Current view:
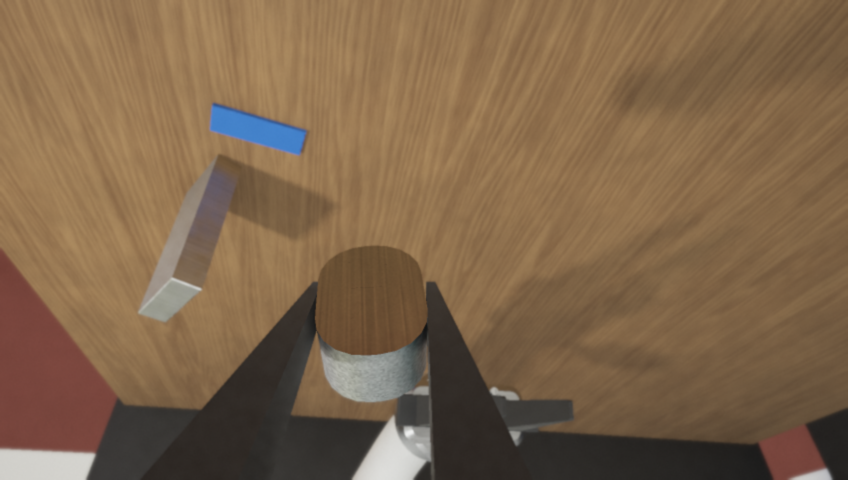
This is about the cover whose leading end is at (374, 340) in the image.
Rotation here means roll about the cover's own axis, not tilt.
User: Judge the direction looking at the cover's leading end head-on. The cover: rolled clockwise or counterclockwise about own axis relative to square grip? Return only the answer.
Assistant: clockwise
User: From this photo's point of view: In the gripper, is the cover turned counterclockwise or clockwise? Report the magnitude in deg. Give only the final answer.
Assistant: 6° counterclockwise
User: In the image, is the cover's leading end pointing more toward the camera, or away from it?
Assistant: away
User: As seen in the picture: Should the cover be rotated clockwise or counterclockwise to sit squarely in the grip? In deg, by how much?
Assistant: 6° clockwise
